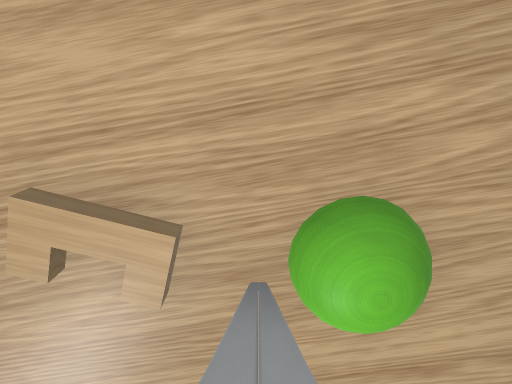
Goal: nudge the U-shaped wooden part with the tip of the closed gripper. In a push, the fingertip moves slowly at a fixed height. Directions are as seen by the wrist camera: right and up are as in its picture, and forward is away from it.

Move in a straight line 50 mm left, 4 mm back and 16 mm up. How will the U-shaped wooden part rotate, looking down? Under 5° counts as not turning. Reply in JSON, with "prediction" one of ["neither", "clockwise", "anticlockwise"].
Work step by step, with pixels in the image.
The push goes from [258, 285] to [156, 256].
In the image, it goes mostly left.
The center of mass is at [96, 243].
The push's line passes through the center of mass.
Pushing left, through the center of mass, slides it with almost no turn.
Answer: {"prediction": "neither"}
